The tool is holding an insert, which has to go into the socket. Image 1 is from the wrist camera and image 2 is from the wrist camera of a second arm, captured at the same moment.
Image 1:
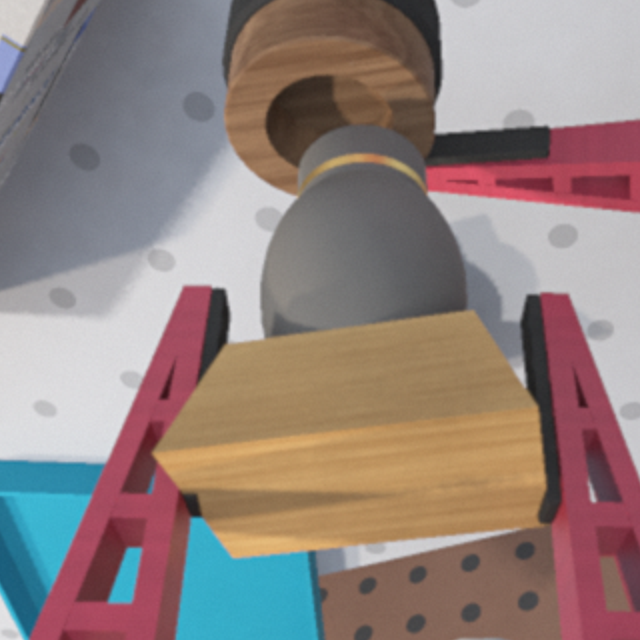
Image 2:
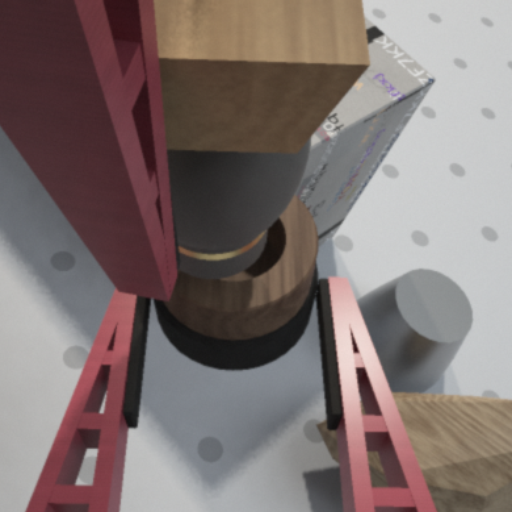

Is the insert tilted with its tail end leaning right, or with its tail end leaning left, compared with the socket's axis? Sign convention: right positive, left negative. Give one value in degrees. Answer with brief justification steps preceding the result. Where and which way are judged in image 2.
Leading end at [212, 234]
30 mm back along its center line: [211, 103]
If it were straight, that would be at [206, 98]
The difference has a component of 5.5 px right
At about 7.57 px/mm, that's 5.5 / 7.57 = 0.7 mm
Its tail end leans asin(0.7 / 30) = 1° that way, so its leading end points left
Answer: 1
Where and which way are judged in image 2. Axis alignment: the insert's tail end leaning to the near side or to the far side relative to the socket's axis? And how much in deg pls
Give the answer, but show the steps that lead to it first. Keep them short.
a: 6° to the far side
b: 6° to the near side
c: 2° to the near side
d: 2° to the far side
Leading end at [212, 234]
30 mm back along its center line: [211, 103]
If it were straight, that would be at [206, 98]
The difference has a component of 4.8 px to the near side
At about 5.37 px/mm, that's 4.8 / 5.37 = 0.9 mm
Its tail end leans asin(0.9 / 30) = 2° that way, so its leading end points to the far side
Answer: c
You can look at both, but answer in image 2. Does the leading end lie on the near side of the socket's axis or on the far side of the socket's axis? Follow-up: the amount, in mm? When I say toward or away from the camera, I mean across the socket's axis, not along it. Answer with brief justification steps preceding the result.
Image 2: leading end at [212, 234], socket at [234, 236]
Image 1: leading end at [362, 173], socket at [330, 128]
Let g be the gap along the axis, d the offset away from image 2's camera, and s the offset to the right in image 2
s ≈ -4.0 mm
In image 2 it looks 0.4 mm out along the axis: 0.59 g + 0.81 d + 0.02 s = 0.4
In image 1 it looks 5.2 mm across the axis (right is positive): -0.95 d - 0.31 s = 5.2
Solving: g = 6.5 mm, d = -4.2 mm
Answer: 4.2 mm to the near side
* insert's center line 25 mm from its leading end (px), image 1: [363, 300]
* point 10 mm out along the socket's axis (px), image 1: [327, 175]
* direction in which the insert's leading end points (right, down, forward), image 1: [-0.02, -0.81, 0.59]
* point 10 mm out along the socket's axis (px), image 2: [234, 202]
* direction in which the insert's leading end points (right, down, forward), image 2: [-0.03, 0.45, 0.89]
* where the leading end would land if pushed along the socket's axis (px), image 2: [213, 255]
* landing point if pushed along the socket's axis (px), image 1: [363, 143]
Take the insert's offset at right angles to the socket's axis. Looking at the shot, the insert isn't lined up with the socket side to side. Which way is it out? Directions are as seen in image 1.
Right
